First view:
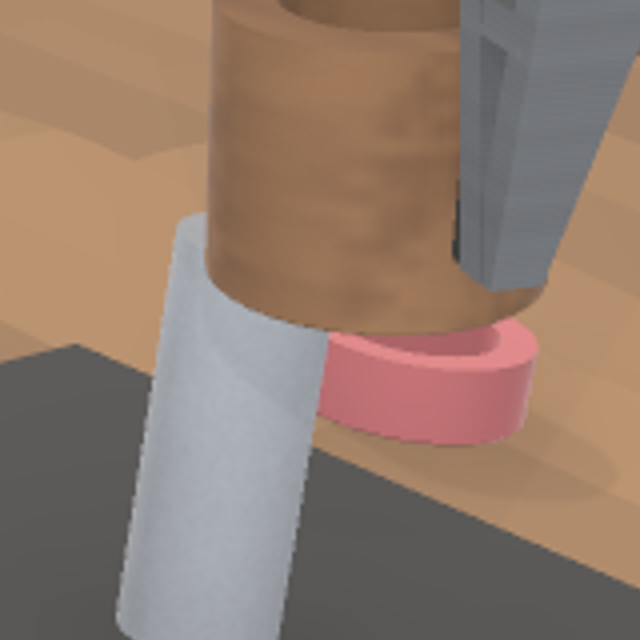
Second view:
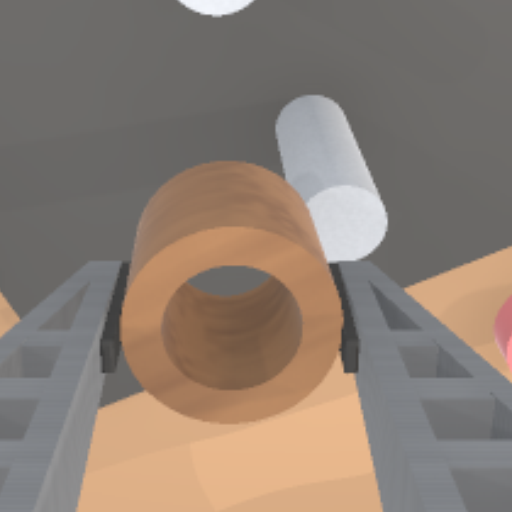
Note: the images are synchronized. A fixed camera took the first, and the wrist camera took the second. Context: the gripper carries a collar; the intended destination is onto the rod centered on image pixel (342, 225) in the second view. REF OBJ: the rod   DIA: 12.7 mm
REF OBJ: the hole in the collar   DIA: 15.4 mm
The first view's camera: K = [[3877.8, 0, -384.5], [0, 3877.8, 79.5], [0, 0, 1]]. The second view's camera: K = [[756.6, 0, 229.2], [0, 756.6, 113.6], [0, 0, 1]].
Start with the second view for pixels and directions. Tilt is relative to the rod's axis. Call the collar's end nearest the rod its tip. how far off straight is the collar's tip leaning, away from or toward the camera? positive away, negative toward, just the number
+8°

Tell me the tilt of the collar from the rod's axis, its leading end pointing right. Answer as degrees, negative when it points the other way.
-1
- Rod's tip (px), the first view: (259, 239)
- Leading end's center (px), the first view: (374, 273)
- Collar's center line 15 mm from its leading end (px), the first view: (383, 76)
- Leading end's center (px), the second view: (226, 244)
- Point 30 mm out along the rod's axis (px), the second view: (391, 381)
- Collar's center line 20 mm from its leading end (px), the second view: (232, 325)
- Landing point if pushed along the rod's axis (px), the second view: (225, 231)
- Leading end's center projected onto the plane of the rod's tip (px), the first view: (367, 316)
